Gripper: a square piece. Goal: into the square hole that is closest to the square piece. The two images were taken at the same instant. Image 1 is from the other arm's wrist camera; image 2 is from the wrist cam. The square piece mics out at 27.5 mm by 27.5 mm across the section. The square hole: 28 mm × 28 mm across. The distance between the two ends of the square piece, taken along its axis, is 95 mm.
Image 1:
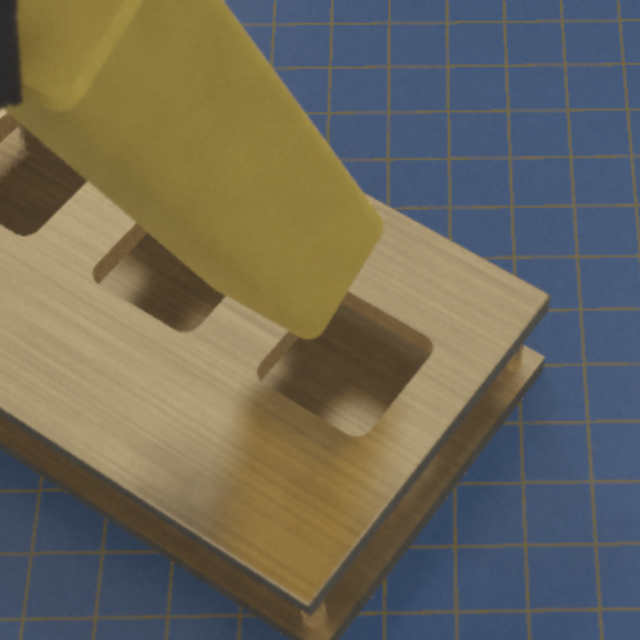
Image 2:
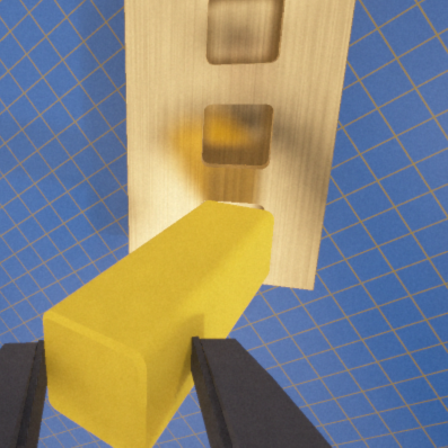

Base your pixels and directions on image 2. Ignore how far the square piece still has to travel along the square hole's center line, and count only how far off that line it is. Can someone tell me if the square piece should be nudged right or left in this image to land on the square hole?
It should be nudged left.

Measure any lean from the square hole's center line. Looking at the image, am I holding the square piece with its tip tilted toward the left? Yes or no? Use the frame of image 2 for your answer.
No

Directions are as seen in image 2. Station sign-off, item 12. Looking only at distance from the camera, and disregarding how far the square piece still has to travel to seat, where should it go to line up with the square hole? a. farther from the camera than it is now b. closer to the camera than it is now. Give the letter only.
a

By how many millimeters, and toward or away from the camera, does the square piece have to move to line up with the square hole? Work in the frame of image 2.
10 mm away from the camera.

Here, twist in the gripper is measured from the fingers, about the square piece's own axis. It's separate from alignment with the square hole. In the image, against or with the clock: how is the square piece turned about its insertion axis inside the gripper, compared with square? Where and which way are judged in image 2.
with the clock

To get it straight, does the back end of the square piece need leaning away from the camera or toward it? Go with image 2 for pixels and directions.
Away from the camera

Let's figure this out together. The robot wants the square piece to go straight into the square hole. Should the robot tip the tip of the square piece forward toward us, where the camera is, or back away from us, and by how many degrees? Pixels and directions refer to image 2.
Forward toward us, 4 degrees.

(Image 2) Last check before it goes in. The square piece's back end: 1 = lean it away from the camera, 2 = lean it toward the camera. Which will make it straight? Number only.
1
